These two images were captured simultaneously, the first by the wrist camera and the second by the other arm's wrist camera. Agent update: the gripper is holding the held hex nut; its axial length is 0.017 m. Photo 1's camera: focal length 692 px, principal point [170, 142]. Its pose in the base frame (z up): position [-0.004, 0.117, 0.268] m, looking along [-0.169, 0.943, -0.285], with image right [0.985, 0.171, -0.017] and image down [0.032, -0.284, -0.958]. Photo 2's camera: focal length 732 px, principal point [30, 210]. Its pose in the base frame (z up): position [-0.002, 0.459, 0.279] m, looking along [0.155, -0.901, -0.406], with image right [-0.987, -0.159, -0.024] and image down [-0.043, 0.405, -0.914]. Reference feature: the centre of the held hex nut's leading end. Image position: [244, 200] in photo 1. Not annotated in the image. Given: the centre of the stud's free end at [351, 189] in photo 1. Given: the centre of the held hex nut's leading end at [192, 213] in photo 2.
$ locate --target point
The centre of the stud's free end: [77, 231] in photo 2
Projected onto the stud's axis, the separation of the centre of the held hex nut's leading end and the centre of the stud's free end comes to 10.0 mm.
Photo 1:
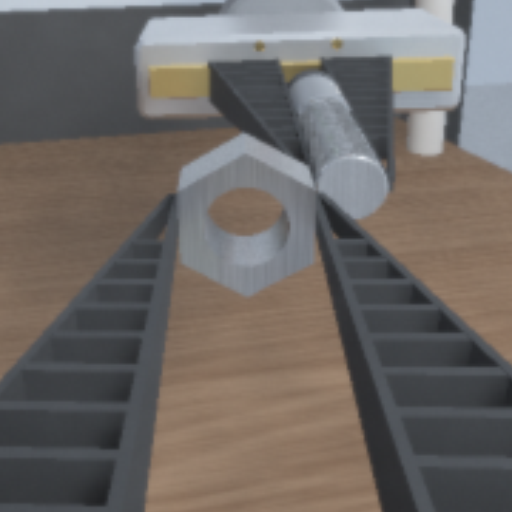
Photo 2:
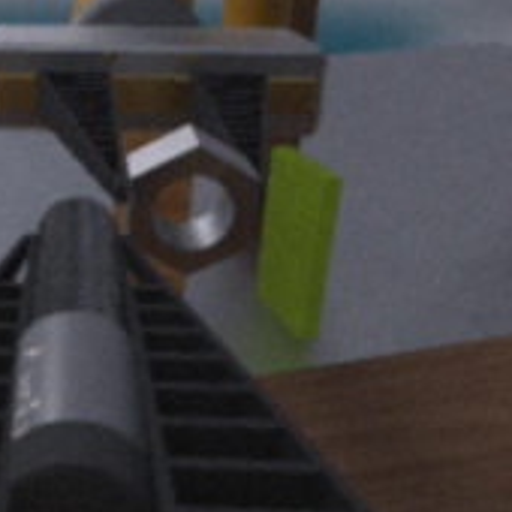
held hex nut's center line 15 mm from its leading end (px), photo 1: [246, 224]
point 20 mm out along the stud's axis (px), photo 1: [365, 221]
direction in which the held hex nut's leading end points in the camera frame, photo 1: [0.08, -0.29, 0.95]
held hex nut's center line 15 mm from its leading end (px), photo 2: [184, 191]
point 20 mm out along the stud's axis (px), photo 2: [77, 202]
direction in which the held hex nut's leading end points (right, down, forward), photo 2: [-0.07, 0.40, -0.91]
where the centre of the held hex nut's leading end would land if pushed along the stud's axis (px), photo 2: [198, 228]
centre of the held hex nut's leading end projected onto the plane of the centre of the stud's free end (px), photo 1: [243, 185]
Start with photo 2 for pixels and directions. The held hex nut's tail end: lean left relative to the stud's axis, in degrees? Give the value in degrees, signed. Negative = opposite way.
0
